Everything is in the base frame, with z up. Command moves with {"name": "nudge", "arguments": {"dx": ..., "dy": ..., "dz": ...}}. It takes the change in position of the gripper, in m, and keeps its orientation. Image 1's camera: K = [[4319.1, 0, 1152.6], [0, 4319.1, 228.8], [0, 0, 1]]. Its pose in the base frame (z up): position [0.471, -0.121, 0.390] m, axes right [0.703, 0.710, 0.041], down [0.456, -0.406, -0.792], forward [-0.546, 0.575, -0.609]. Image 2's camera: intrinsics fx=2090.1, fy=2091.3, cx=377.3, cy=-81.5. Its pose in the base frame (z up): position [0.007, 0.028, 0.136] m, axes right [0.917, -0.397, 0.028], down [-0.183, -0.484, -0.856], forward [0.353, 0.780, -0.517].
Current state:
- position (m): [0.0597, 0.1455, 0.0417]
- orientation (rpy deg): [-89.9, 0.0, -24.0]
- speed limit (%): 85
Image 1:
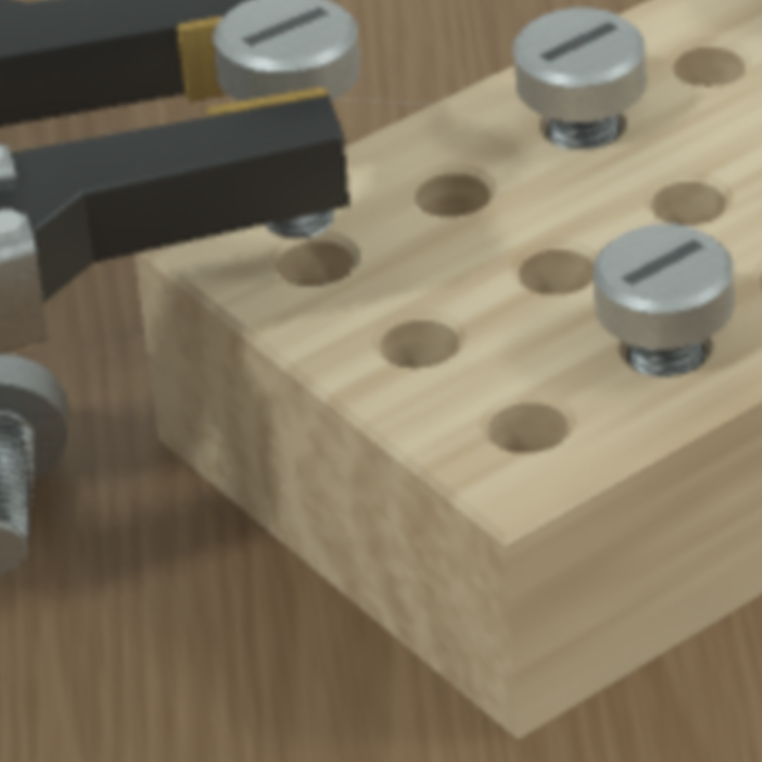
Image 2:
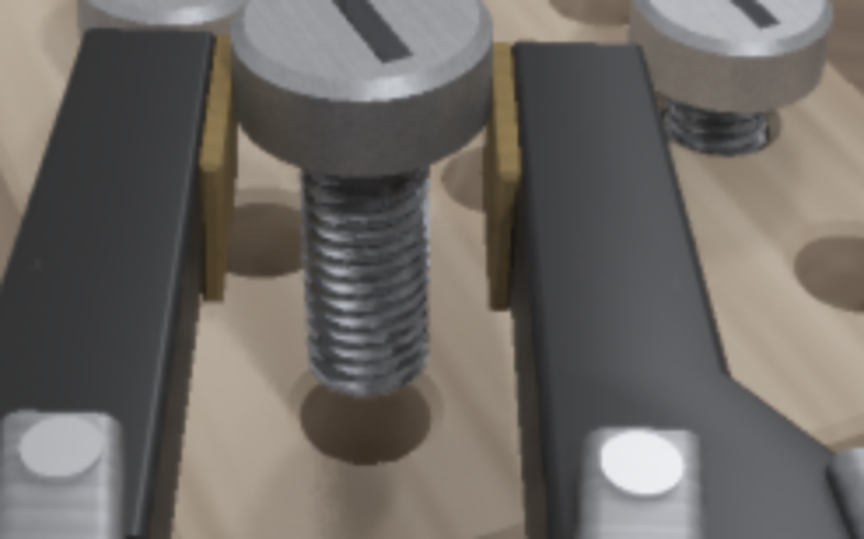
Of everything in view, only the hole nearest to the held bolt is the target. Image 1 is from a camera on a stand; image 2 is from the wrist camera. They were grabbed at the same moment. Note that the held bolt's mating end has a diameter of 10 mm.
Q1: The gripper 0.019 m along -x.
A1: {"name": "nudge", "arguments": {"dx": -0.0190, "dy": 0.0000, "dz": 0.0000}}

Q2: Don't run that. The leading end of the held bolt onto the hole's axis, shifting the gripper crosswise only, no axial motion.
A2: {"name": "nudge", "arguments": {"dx": 0.0007, "dy": 0.0016, "dz": 0.0000}}
